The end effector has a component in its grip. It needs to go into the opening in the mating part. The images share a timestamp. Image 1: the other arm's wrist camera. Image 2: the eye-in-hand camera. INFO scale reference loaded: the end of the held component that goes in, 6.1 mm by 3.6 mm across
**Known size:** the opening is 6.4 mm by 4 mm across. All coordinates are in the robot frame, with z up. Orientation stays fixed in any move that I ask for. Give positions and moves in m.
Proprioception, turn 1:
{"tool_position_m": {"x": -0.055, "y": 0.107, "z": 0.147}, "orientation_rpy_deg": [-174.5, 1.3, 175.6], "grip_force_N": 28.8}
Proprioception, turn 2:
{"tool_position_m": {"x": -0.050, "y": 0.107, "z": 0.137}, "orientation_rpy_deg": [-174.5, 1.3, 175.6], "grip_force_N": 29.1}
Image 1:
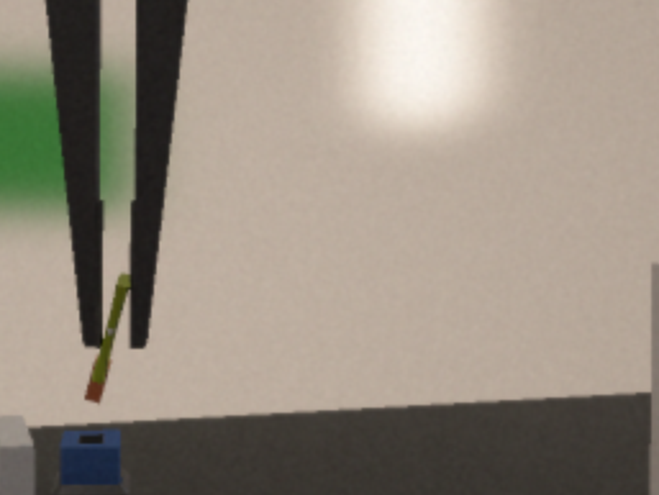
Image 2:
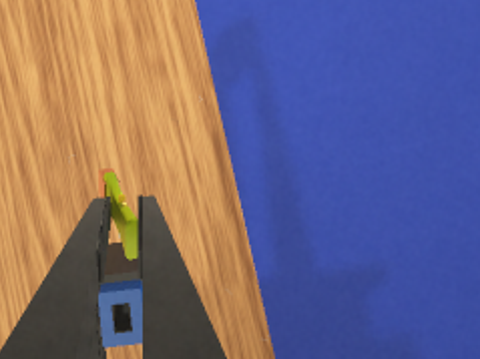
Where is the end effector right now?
{"x": -0.050, "y": 0.107, "z": 0.137}
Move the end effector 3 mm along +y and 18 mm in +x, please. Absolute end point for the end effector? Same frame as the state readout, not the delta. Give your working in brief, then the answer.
Now at {"x": -0.050, "y": 0.107, "z": 0.137}
Move by {"x": 0.018, "y": 0.003, "z": 0.000}
x: -0.050 + 0.018 = -0.032
y: 0.107 + 0.003 = 0.110
z: 0.137 + 0.000 = 0.137
Answer: {"x": -0.032, "y": 0.110, "z": 0.137}
